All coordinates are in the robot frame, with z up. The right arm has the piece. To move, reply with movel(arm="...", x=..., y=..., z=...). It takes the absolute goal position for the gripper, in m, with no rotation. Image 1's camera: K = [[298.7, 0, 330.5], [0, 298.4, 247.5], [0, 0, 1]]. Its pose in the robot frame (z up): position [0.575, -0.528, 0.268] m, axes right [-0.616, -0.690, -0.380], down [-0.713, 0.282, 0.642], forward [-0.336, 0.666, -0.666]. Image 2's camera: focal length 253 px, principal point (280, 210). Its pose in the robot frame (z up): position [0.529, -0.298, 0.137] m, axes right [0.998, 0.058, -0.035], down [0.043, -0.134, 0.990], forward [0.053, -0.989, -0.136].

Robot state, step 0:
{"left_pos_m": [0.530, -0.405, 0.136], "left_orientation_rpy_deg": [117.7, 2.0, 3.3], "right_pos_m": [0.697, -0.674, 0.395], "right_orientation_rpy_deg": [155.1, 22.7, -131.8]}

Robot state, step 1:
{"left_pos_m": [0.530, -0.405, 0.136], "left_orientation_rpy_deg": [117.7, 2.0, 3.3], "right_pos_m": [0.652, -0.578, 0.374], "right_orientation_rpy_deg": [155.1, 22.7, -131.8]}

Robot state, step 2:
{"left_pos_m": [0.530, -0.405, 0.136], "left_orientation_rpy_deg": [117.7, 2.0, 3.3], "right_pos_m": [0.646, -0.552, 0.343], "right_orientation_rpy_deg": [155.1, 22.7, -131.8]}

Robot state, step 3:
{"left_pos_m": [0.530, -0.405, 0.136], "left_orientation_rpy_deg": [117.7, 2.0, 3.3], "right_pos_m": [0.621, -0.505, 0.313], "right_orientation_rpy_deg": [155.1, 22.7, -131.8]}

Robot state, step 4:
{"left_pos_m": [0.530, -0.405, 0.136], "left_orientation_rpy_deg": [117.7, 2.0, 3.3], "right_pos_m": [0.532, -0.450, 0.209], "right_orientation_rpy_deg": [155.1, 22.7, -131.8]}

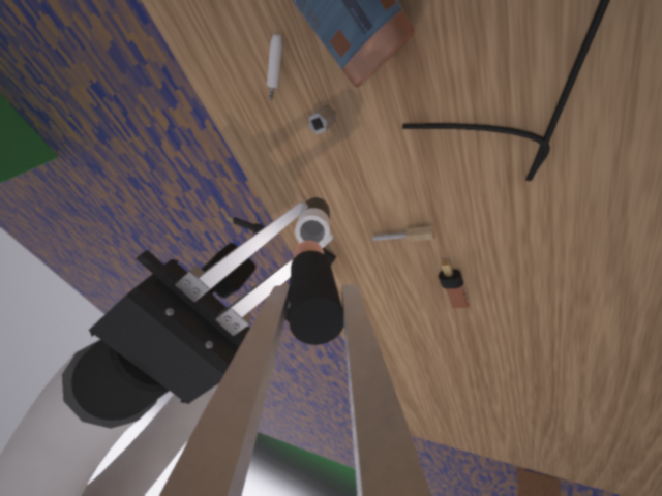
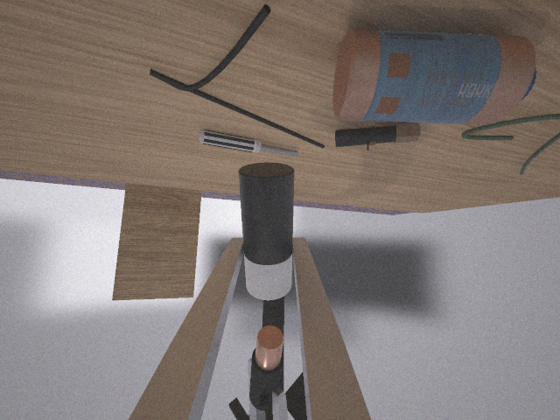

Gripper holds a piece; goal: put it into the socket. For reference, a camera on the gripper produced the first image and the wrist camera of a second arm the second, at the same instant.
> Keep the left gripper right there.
movel(arm="left", x=0.530, y=-0.405, z=0.136)
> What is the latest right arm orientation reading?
[155.1, 22.7, -131.8]
